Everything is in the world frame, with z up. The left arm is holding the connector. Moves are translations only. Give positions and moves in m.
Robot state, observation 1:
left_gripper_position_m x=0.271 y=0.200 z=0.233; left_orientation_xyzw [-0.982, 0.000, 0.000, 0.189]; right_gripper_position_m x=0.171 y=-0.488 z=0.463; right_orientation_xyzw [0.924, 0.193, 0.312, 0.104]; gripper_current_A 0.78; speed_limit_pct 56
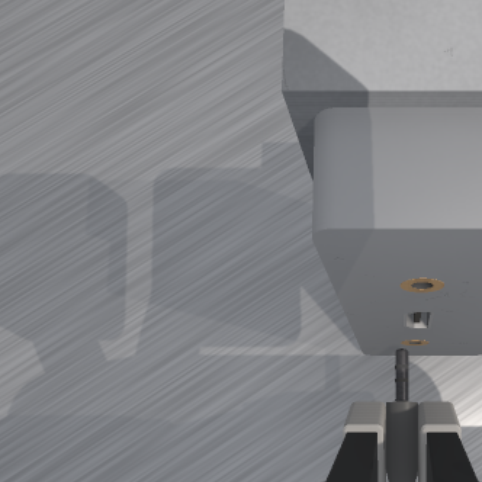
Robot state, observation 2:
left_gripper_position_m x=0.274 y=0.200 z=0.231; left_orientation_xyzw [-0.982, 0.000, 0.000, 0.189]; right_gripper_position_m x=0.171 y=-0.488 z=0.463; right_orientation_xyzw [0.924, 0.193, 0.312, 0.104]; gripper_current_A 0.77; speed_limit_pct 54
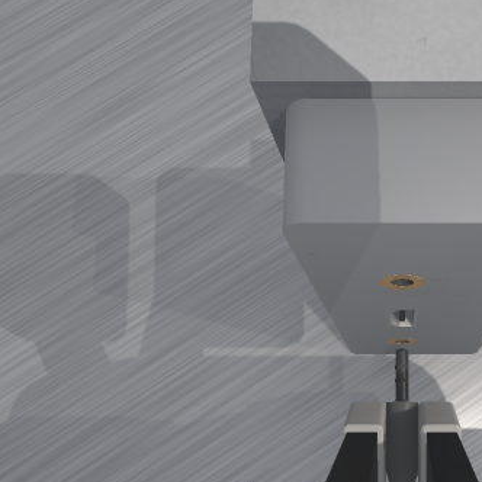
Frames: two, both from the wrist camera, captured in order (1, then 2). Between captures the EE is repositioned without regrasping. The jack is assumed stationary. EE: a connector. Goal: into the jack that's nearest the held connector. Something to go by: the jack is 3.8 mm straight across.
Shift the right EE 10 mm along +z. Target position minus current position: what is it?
x=0.000 y=0.000 z=0.010
